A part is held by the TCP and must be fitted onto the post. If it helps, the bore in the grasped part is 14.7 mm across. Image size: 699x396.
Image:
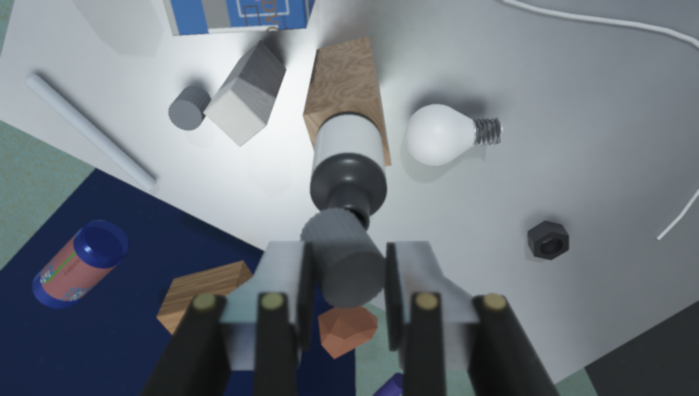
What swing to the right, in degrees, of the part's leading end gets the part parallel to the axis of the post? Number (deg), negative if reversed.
20

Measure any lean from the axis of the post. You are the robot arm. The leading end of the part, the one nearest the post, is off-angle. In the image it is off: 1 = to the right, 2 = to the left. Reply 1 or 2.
2

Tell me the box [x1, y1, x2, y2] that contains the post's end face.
[326, 206, 369, 239]

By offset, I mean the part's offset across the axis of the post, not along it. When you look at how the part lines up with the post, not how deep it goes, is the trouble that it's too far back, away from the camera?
Yes

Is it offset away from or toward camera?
Away

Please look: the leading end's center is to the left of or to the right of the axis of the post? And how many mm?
5.7 mm left

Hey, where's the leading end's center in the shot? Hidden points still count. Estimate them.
(330, 234)

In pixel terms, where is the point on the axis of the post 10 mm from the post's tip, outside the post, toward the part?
(348, 244)

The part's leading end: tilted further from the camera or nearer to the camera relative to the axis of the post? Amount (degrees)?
5° further

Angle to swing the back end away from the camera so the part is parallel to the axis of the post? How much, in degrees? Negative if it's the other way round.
5

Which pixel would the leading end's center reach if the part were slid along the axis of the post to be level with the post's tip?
(330, 225)

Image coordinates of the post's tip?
(348, 223)

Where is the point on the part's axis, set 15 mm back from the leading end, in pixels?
(346, 263)

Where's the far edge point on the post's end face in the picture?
(347, 239)

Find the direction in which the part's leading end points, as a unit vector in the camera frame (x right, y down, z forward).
[-0.35, -0.48, 0.81]

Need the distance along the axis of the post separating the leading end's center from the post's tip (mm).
4.7

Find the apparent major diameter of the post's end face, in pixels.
43

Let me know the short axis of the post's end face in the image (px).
34
